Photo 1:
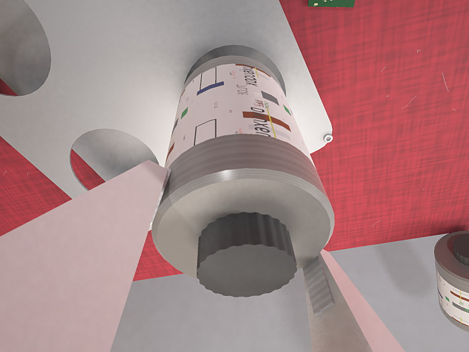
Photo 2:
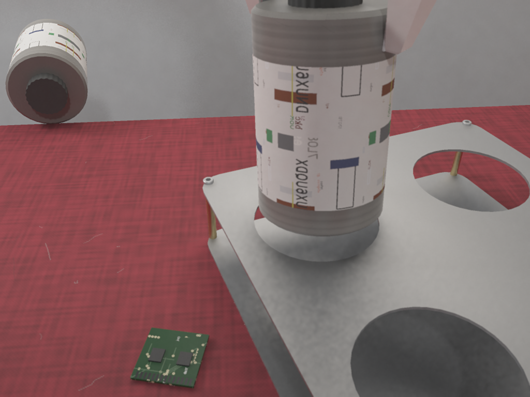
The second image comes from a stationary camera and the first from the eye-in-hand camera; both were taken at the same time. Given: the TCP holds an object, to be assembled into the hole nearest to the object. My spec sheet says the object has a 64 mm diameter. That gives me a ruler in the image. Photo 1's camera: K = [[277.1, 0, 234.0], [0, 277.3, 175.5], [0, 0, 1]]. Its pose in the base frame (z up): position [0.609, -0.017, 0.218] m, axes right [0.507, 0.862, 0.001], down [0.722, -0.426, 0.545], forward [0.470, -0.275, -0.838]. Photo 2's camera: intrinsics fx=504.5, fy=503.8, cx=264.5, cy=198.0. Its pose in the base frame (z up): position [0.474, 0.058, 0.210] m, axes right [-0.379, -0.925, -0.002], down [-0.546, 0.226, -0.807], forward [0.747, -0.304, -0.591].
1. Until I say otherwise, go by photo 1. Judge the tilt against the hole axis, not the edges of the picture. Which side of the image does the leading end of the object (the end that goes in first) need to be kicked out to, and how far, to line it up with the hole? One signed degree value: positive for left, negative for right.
-3°

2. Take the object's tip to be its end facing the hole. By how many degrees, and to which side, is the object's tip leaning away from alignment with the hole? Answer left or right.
3 degrees, left

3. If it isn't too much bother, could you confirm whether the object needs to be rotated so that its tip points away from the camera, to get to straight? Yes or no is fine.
Yes

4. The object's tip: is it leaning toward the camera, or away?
toward

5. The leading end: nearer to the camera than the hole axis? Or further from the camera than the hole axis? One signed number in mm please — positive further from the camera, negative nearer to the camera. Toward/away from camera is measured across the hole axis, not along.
1.8

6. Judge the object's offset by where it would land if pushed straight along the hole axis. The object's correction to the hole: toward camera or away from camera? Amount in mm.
Toward camera, 1.8 mm.
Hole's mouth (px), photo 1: (234, 101)
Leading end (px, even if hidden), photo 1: (232, 107)
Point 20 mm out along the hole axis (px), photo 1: (234, 112)
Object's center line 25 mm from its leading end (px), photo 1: (233, 129)
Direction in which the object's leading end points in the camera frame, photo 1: [-0.05, -0.66, 0.75]
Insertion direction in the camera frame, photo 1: [0.00, -0.55, 0.84]
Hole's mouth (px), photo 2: (316, 218)
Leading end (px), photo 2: (319, 206)
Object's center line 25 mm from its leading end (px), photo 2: (321, 162)
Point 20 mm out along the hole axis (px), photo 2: (318, 187)
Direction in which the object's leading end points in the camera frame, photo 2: [0.03, 0.88, 0.47]
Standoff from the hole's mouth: 7.2 mm
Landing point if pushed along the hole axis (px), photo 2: (319, 216)
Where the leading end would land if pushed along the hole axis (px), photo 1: (232, 104)

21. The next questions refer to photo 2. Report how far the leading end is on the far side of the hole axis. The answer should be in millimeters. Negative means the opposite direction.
1.8

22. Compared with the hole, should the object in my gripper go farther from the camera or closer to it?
It should go closer to the camera.
